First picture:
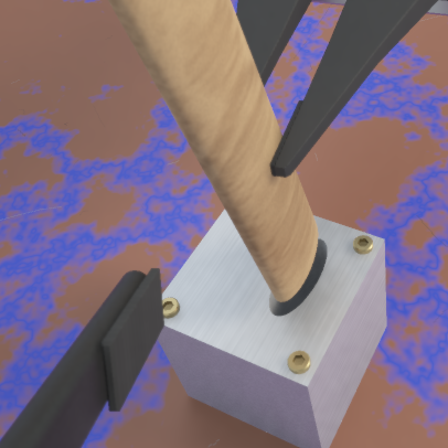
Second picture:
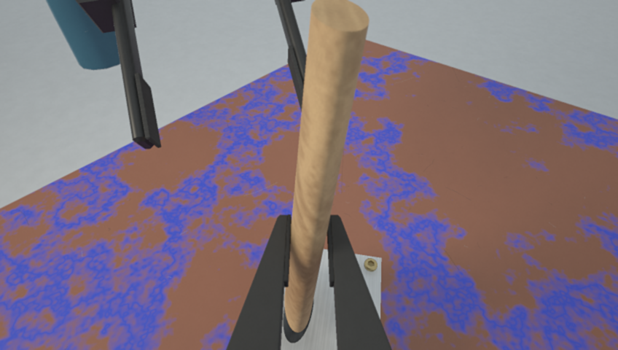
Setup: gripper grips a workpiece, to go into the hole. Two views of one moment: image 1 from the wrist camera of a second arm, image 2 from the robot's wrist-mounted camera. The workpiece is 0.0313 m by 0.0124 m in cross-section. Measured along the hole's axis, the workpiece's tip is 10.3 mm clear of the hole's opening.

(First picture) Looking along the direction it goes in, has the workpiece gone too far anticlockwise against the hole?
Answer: Yes
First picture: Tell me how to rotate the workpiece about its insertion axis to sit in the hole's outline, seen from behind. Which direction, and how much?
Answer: Clockwise, 10 degrees
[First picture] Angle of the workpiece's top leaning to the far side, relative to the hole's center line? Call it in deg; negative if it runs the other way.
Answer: -3
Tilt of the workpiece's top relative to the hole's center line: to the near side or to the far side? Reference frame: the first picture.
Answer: near side
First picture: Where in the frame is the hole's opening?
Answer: (298, 275)
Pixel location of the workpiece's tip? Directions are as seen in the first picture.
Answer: (295, 257)
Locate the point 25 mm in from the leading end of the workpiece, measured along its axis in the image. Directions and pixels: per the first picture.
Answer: (274, 213)
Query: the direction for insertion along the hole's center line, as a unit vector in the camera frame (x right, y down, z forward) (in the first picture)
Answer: [0.06, 0.66, 0.75]
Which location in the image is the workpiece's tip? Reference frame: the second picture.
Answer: (298, 297)
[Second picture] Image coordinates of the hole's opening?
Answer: (299, 306)
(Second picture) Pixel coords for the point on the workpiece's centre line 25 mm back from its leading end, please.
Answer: (303, 263)
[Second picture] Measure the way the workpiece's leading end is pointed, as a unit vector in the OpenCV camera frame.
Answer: [-0.10, 0.77, 0.63]
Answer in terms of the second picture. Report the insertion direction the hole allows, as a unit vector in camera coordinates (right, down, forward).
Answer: [0.00, 0.71, 0.71]
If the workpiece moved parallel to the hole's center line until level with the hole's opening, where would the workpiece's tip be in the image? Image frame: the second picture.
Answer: (298, 306)
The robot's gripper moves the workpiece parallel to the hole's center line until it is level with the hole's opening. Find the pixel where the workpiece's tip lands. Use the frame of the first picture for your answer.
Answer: (298, 276)
